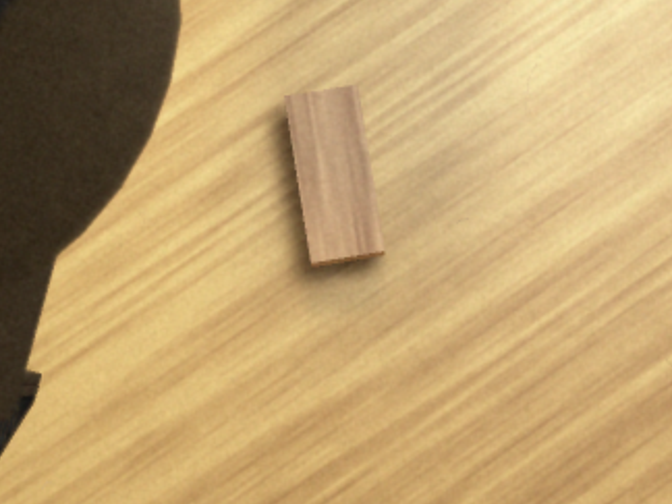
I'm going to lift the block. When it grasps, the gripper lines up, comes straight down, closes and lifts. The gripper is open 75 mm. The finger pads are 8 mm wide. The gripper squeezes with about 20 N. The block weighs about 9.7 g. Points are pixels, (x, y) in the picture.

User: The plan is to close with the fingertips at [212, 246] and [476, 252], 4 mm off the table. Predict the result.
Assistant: It's held firmly, and lifts cleanly.
